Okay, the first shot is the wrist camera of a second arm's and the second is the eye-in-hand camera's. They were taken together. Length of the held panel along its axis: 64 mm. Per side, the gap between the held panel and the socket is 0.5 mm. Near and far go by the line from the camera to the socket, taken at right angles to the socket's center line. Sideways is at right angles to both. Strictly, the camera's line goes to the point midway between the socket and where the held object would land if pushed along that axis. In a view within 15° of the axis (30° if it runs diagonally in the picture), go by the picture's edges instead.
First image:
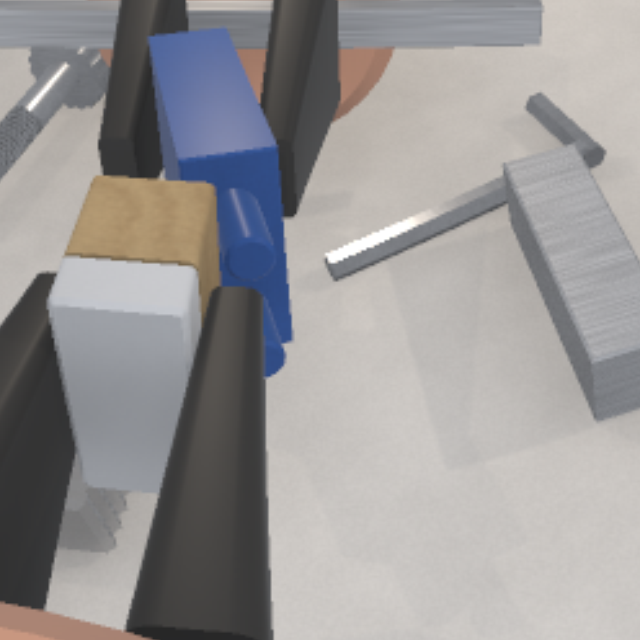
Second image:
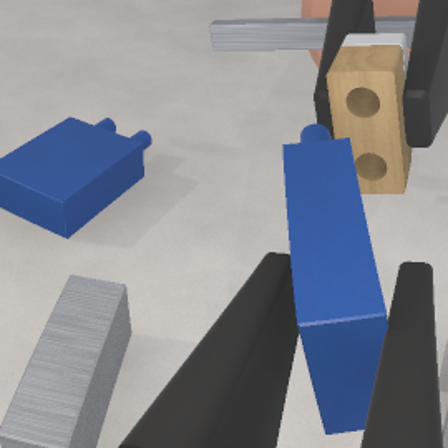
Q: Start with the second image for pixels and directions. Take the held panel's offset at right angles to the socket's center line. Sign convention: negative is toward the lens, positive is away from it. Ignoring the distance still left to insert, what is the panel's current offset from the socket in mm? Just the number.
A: 11
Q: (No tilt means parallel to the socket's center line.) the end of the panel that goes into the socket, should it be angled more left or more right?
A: right
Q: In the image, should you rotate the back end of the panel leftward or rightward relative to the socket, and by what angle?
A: Leftward, 18°
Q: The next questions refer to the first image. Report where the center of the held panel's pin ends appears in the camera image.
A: x=256, y=313
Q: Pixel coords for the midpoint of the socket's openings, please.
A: x=161, y=279
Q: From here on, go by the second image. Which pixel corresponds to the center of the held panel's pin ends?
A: x=318, y=164
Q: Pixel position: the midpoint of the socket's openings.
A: x=366, y=135
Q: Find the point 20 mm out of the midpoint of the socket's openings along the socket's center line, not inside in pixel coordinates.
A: x=352, y=182
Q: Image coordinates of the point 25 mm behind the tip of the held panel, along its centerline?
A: x=328, y=234
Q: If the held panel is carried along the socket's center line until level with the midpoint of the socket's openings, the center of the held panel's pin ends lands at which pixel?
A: x=320, y=159
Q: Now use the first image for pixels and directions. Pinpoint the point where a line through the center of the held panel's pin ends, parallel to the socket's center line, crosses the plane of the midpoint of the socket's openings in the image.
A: x=255, y=323
